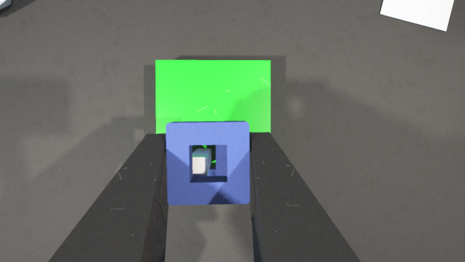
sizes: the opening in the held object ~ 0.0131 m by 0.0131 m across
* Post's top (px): (197, 166)
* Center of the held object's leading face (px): (209, 159)
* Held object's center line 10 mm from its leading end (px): (208, 163)
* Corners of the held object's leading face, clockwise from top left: (170, 121), (247, 120), (247, 195), (172, 197)
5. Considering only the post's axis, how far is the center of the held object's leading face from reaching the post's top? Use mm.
Can't tell exactly from nearly end-on: roughly 0 to 14 mm. A side view would settle it.
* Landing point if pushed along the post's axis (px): (210, 157)
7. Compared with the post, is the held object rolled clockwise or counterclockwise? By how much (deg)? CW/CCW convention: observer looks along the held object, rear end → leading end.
1° counterclockwise
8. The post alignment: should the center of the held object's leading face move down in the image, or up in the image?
Down
